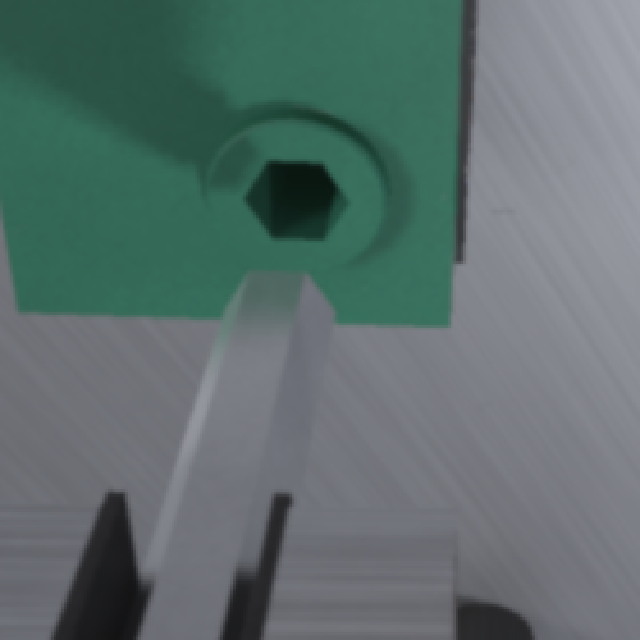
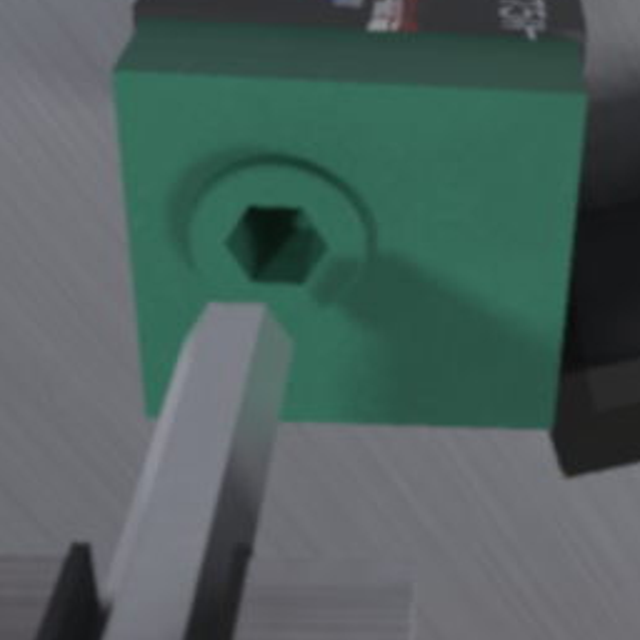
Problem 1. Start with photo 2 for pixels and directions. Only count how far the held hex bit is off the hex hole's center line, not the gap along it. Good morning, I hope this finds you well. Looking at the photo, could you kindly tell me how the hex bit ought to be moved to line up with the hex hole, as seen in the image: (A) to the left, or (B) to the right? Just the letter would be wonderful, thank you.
B
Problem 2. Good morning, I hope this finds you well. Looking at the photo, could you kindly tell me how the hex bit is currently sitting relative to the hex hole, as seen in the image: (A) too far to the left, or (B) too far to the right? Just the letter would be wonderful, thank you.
A
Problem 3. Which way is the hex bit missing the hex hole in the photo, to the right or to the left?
It's missing it to the left.
